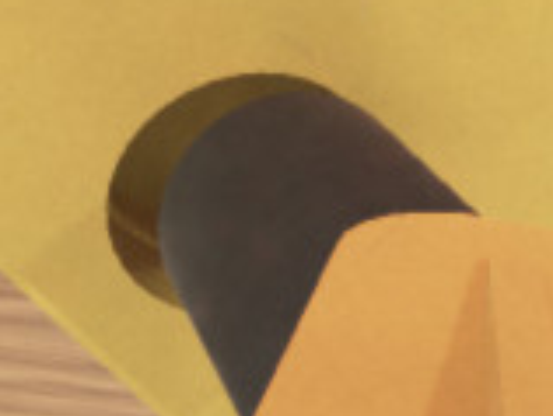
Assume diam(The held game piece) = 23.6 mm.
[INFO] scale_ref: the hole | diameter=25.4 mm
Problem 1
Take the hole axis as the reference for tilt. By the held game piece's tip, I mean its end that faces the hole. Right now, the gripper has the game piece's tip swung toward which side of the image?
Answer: Left

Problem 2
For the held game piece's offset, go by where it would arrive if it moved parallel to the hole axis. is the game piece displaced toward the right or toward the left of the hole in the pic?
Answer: toward the right

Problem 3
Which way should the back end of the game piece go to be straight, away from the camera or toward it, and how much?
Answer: Away from the camera, 8 degrees.

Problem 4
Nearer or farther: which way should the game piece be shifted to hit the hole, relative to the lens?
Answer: Nearer

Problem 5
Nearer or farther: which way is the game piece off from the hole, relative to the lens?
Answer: Farther

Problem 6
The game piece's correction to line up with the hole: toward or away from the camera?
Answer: Toward
